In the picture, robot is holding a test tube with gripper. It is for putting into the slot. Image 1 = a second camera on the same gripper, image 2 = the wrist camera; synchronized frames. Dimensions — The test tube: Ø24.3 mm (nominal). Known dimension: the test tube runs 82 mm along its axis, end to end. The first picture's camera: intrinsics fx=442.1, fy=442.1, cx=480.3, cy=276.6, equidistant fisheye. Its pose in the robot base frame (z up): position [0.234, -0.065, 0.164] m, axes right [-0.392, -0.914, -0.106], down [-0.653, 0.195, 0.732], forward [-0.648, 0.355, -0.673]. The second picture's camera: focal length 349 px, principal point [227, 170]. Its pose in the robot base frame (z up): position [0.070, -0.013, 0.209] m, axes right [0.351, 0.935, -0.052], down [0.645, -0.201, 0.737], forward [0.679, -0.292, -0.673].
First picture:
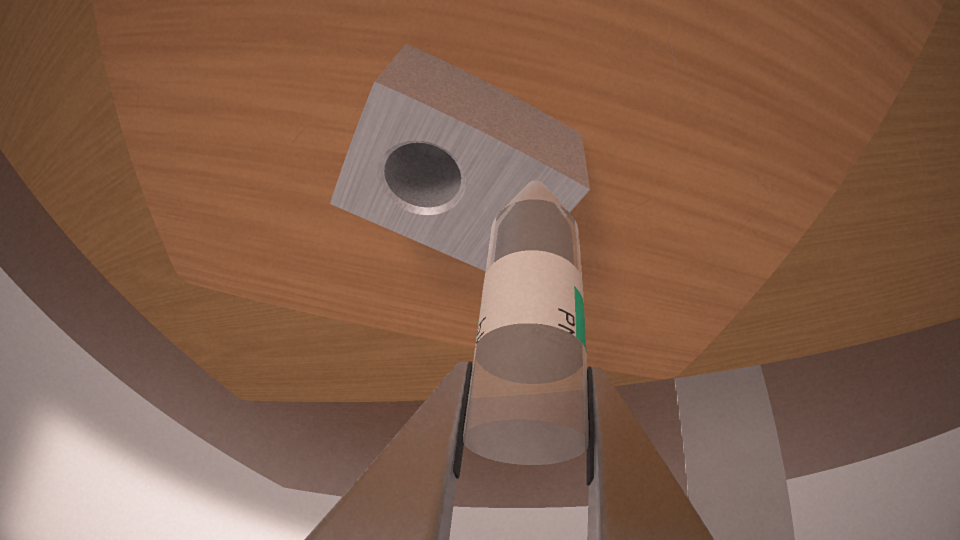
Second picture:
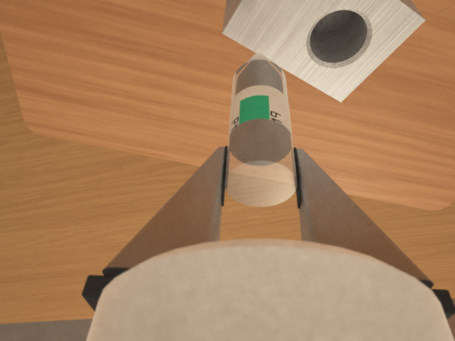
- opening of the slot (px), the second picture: [338, 39]
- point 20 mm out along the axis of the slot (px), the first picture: [408, 215]
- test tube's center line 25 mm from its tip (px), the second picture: [259, 87]
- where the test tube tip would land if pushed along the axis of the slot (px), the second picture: [258, 47]
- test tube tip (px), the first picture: [535, 188]
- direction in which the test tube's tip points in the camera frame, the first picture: [0.11, -0.73, 0.67]
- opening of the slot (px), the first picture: [421, 179]
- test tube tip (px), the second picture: [258, 58]
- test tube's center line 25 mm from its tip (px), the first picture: [534, 242]

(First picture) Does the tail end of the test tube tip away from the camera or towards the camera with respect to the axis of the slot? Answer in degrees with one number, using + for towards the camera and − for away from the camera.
0

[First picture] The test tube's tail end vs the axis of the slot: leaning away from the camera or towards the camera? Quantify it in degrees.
0°

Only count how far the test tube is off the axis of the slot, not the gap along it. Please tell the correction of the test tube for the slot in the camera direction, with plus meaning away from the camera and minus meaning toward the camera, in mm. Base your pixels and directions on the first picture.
+14 mm

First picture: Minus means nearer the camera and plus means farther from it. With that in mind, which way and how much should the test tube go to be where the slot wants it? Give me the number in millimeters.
+14 mm
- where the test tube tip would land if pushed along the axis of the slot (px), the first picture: [536, 169]

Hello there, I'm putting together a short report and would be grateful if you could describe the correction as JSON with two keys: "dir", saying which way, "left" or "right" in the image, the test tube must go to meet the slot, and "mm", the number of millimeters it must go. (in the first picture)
{"dir": "left", "mm": 38}

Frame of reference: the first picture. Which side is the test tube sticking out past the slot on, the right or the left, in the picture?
right

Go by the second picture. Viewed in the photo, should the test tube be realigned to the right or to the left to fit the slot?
Right

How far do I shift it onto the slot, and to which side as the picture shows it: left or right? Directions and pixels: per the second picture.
40 mm to the right
